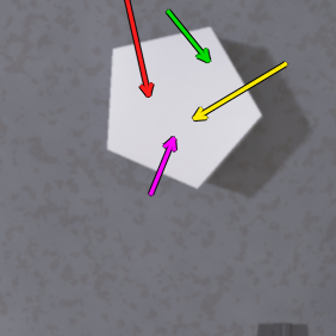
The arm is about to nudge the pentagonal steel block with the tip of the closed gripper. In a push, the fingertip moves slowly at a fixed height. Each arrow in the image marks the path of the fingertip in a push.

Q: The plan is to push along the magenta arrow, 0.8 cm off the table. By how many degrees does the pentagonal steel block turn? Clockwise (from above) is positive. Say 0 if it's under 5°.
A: 0
